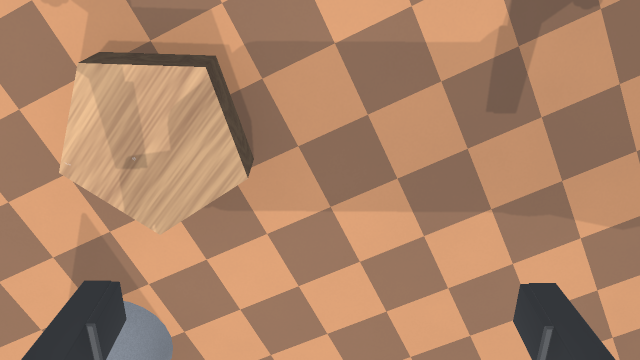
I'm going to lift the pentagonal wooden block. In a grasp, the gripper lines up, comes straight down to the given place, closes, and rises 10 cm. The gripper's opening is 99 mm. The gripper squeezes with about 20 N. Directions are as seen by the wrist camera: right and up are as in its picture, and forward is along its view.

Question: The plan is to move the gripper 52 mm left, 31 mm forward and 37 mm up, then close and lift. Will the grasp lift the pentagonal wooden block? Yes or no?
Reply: Yes
